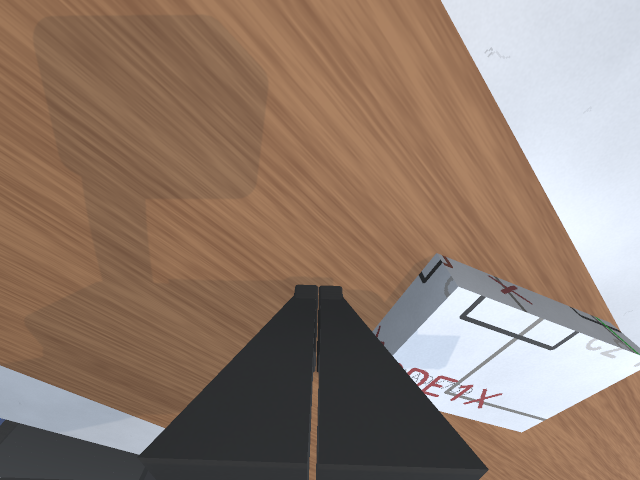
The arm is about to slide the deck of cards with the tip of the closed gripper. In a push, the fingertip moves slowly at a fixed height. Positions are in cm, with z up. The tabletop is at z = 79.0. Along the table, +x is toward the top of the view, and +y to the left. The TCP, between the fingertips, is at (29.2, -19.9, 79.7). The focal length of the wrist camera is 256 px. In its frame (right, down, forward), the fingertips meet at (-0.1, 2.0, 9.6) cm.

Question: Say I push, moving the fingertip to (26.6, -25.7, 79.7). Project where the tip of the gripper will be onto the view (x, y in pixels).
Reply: (457, 342)

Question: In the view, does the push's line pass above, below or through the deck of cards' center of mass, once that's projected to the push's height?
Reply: Through it

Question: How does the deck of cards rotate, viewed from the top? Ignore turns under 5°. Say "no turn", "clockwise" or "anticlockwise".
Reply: no turn
